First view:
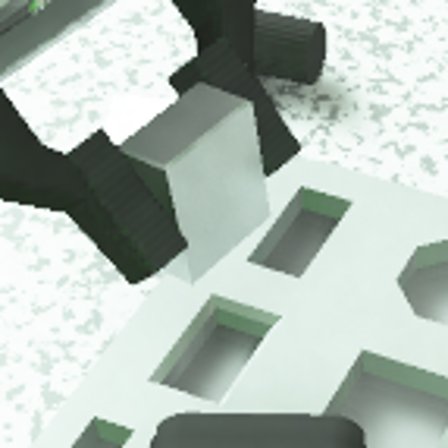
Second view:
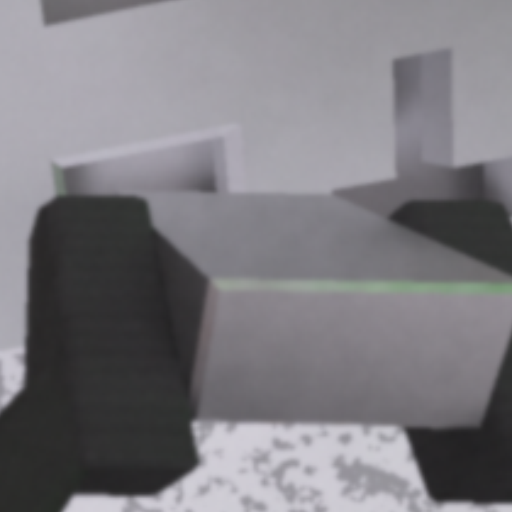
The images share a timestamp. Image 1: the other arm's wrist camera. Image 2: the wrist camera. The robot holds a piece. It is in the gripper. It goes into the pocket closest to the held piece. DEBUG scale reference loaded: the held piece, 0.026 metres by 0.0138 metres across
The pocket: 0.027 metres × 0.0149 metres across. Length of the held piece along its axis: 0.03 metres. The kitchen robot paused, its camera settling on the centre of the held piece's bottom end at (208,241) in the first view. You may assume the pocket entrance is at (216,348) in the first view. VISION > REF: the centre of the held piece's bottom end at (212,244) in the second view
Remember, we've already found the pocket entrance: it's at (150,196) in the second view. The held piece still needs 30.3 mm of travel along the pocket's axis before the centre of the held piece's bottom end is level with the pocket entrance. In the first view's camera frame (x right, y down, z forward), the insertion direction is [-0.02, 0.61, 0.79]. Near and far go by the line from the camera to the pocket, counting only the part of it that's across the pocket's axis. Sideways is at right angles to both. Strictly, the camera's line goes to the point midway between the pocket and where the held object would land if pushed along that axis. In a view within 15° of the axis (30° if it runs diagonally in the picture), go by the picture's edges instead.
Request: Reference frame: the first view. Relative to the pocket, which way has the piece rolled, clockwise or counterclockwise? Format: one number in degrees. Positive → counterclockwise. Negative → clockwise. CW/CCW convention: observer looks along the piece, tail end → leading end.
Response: -12

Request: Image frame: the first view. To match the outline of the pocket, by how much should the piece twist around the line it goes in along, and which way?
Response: Anticlockwise, 12°.

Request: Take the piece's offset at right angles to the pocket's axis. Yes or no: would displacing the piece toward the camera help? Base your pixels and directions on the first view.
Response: Yes

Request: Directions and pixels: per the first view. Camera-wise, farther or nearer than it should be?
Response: Farther

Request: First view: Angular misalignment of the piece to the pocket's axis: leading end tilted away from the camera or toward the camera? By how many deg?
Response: 3 degrees toward

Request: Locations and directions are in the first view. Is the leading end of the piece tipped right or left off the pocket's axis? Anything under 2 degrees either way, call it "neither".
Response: Right
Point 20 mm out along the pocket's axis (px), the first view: (208,283)
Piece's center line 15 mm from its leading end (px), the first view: (195,183)
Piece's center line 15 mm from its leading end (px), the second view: (270,291)
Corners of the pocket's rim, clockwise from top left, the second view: (64,169), (229,137), (236,224), (76,253)
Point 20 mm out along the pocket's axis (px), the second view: (196,223)
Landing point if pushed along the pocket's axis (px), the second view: (139,198)
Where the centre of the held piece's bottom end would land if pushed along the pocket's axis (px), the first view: (220,343)

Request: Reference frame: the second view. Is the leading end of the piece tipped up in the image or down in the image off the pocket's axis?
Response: Up

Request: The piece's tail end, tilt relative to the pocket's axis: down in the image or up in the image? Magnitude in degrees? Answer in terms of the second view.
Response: 4 degrees down

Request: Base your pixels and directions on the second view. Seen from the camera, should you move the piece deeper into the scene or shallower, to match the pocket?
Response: Deeper

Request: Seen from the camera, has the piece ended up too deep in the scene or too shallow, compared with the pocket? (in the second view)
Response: Too shallow
